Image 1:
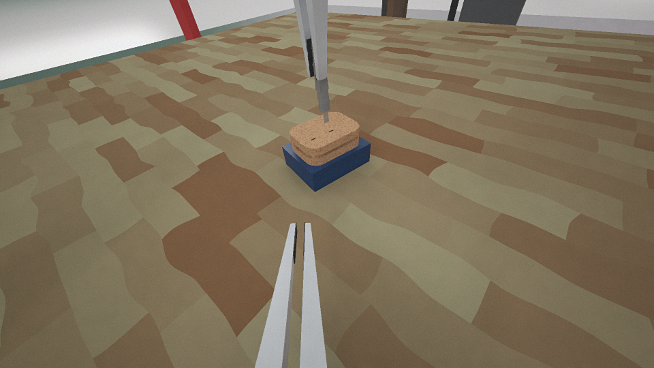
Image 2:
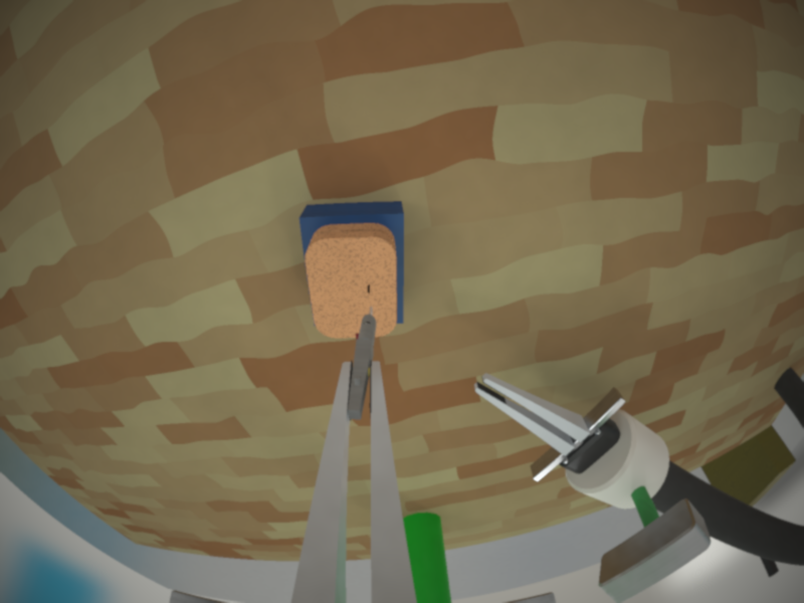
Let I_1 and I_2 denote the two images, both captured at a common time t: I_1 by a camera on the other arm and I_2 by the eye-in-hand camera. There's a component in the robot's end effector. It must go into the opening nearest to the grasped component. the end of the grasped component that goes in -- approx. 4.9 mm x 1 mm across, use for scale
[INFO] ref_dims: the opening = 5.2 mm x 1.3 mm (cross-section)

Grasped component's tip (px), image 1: (326, 122)
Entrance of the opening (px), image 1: (330, 131)
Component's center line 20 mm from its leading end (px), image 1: (323, 99)
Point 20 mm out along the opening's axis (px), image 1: (329, 110)
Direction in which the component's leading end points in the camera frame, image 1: [0.12, 0.75, 0.65]
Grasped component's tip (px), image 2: (371, 309)
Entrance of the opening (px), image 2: (368, 289)
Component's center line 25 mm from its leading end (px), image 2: (365, 342)
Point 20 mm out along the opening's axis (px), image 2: (367, 311)
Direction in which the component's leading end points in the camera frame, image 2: [0.02, -0.54, 0.84]
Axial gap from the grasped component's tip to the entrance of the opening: 11.2 mm
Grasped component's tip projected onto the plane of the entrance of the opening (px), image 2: (371, 297)
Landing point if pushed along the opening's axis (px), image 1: (327, 133)
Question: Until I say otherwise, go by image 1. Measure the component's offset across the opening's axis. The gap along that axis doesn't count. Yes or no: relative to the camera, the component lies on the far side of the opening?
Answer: No
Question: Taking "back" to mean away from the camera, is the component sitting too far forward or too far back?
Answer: too far forward
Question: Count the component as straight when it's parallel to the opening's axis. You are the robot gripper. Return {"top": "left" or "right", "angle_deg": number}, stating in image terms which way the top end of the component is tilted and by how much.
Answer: {"top": "left", "angle_deg": 2.6}
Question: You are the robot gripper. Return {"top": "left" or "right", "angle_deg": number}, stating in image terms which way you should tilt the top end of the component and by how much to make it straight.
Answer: {"top": "right", "angle_deg": 2.6}
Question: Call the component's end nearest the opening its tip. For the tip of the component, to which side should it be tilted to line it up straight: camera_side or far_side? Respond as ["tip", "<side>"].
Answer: ["tip", "far_side"]
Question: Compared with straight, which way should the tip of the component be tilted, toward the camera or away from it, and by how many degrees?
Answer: Away from the camera, 3.8°
